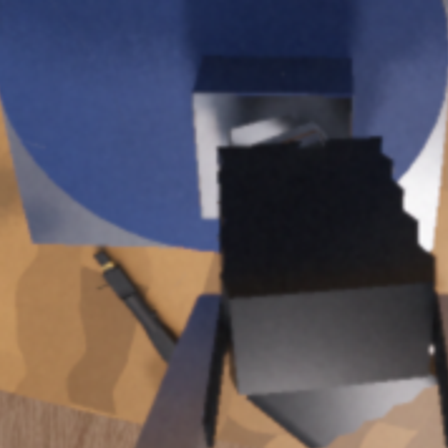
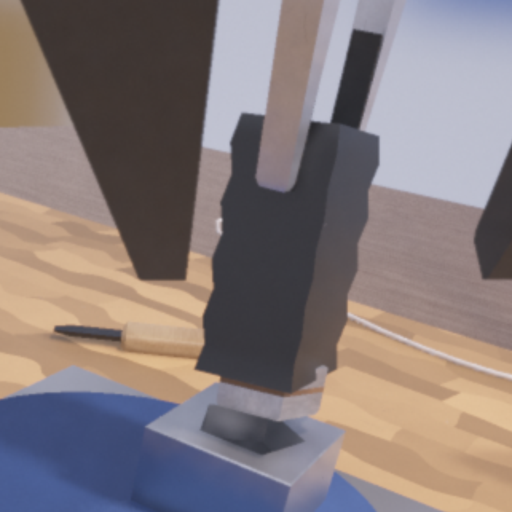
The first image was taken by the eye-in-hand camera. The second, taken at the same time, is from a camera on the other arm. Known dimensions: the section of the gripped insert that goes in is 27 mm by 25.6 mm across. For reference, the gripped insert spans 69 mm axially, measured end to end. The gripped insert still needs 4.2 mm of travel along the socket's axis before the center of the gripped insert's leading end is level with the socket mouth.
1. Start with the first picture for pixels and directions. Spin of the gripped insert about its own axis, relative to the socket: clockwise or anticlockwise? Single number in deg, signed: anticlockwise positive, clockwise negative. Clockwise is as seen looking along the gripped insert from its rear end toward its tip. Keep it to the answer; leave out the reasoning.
1

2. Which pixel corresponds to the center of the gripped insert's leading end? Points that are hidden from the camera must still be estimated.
[297, 169]

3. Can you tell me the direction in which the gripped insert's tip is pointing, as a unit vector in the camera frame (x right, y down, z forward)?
[-0.13, -0.50, 0.86]

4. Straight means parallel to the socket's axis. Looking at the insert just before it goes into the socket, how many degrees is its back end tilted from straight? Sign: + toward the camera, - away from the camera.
+7°

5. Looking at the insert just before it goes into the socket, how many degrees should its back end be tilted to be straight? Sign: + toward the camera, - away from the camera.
-7°

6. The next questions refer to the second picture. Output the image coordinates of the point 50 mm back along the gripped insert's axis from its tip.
[299, 205]

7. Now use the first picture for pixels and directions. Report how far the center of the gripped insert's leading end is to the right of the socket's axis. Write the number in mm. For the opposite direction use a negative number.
6

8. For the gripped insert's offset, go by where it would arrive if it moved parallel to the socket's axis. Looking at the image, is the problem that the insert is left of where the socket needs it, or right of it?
It's right of it.

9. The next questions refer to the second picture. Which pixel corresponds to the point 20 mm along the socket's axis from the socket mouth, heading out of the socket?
[267, 354]

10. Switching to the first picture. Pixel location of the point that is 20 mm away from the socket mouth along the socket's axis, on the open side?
[268, 205]

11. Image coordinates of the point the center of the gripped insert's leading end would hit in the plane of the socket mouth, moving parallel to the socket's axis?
[297, 160]

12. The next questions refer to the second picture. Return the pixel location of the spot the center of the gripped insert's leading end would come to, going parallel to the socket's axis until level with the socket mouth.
[258, 420]

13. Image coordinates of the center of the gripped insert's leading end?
[262, 405]

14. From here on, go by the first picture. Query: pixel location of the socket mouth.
[273, 160]

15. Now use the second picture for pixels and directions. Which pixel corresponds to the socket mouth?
[249, 427]

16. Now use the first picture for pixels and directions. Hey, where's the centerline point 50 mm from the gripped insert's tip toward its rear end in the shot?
[321, 283]
